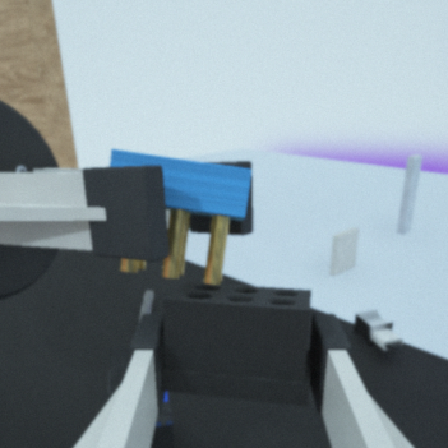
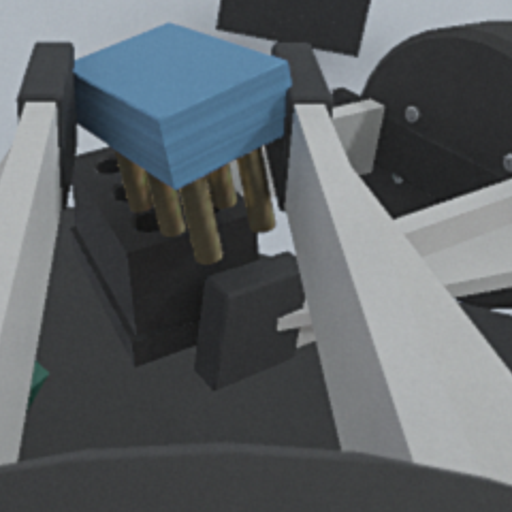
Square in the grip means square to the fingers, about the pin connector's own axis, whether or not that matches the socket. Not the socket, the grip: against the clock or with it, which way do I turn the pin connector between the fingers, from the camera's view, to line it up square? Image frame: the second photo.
with

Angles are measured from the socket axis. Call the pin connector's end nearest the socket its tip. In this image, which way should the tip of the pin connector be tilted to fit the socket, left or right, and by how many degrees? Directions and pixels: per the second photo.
Left, 8 degrees

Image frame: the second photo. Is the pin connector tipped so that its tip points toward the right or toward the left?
Its tip points toward the right.

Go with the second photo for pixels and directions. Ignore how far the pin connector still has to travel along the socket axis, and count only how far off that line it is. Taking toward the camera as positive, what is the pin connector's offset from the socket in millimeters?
19 mm

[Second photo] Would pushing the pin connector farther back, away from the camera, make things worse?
No

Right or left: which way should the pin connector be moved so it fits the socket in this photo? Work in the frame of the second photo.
left

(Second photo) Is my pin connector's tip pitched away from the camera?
No.

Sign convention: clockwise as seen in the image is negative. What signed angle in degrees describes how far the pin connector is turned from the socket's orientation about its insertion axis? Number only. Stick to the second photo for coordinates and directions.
9
